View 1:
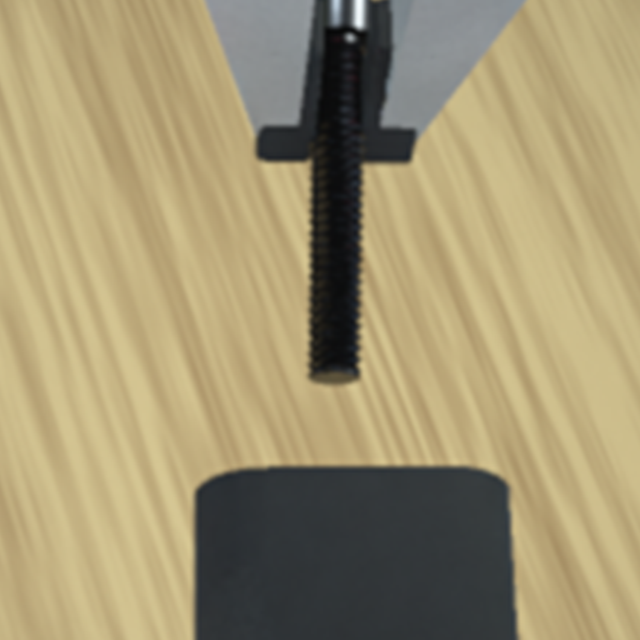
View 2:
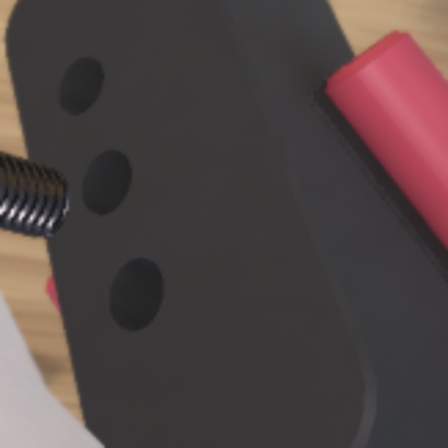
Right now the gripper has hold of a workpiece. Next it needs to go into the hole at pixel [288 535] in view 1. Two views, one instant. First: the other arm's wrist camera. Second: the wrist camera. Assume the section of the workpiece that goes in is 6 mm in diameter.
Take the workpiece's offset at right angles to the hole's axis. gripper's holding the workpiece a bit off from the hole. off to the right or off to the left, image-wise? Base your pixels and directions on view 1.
to the right
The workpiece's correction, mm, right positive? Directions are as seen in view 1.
-5.3 mm
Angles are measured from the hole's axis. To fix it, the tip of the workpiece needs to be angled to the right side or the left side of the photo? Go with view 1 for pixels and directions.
It needs to be angled to the right side.
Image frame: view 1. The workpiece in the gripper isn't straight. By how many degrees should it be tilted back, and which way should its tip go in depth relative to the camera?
9.7°, tip toward the camera
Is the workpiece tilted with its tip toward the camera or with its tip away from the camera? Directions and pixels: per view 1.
It's tilted 9.7° with its tip away from the camera.
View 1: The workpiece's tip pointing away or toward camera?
away
